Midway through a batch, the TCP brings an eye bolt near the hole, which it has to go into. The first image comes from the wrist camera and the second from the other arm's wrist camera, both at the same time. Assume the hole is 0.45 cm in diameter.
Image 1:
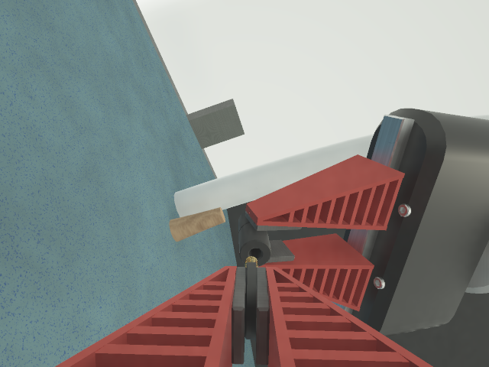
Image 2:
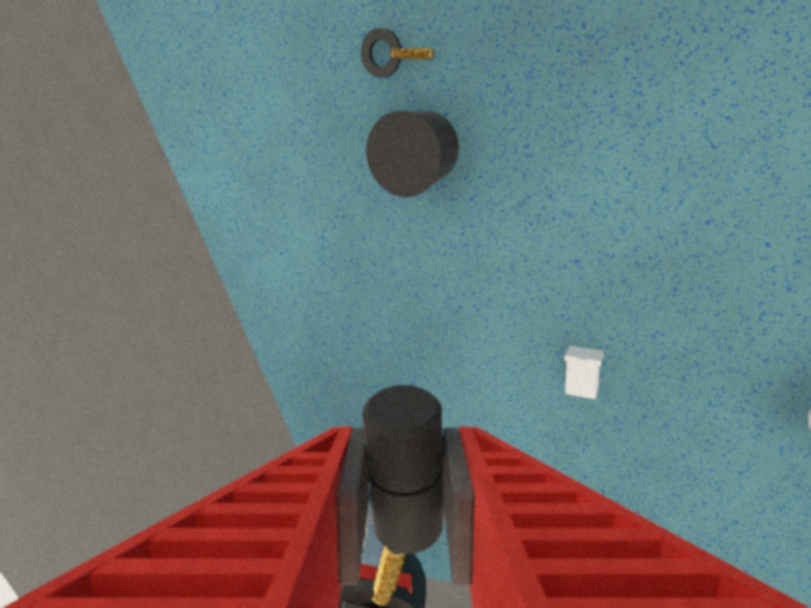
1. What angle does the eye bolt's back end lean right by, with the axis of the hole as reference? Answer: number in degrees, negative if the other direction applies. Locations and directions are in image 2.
-12
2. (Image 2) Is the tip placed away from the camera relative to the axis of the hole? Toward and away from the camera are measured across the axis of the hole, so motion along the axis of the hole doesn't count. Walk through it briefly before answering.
Image 2: tip at (396, 545), hole at (408, 524)
Image 1: tip at (251, 261), hole at (255, 254)
Let g be the gap along the axis, d the offset away from image 2's camera, and s the offset to the right in image 2
s ≈ -2.3 mm
In image 2 it looks 3.2 mm out along the axis: 0.63 g - 0.78 d - 0.02 s = 3.2
In image 1 it looks -1.6 mm across the axis (right is positive): -0.95 d - 0.31 s = -1.6
Solving: g = 8.0 mm, d = 2.4 mm
=> Yes
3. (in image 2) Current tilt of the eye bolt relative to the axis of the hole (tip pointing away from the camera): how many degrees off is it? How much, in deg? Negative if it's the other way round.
-6
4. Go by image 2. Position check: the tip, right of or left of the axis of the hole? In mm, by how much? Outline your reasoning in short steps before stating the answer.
Tip at (396, 545), hole at (408, 524)
Gap along the axis ≈ 8.0 mm
Pushed straight in, it lands at (393, 512)
Its miss has a component of 14.1 px left
Scale that way ≈ 6.14 px/mm
Offset = 14.1 / 6.14 = 2.3 mm
=> 2.3 mm left
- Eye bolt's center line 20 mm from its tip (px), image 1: (250, 294)
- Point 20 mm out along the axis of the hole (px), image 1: (260, 295)
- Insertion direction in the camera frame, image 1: [-0.03, -0.37, 0.93]
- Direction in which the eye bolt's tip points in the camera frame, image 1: [0.03, -0.15, 0.99]
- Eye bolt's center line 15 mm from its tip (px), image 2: (383, 590)
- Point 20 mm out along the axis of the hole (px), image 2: (412, 600)
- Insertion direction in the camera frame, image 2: [-0.04, -0.89, -0.46]
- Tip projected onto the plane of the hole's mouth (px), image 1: (250, 247)
